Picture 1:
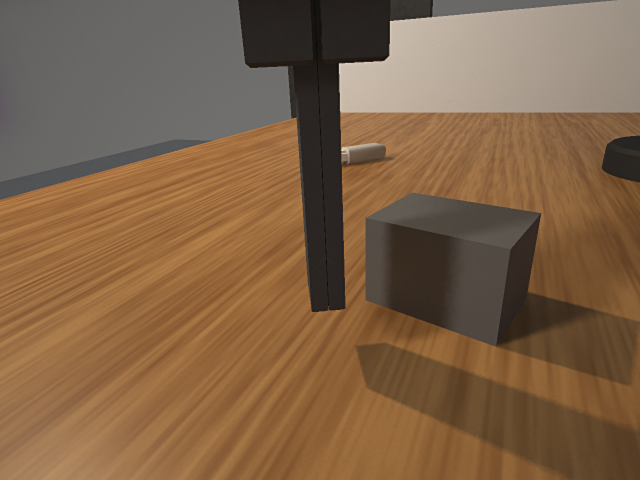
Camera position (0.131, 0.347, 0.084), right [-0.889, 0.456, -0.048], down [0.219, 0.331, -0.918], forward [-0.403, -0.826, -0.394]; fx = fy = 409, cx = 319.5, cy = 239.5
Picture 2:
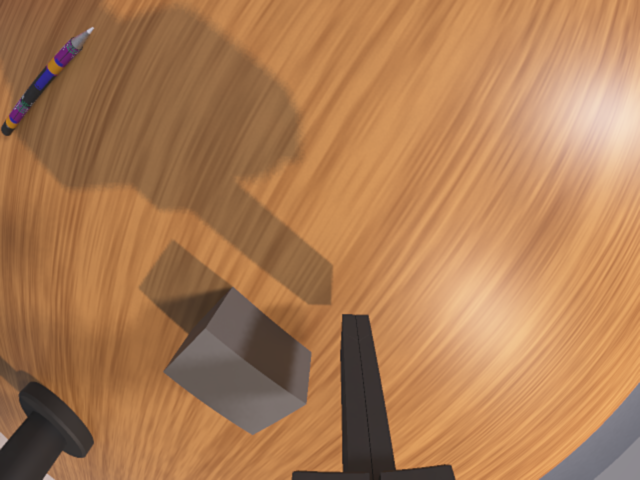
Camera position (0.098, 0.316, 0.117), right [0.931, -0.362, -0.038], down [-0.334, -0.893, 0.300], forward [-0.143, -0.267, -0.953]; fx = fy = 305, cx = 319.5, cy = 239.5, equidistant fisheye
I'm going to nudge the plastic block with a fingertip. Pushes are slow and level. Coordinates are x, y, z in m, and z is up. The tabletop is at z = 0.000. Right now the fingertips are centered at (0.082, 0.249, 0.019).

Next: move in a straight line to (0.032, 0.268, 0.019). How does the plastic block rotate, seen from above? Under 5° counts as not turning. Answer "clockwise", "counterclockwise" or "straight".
counterclockwise
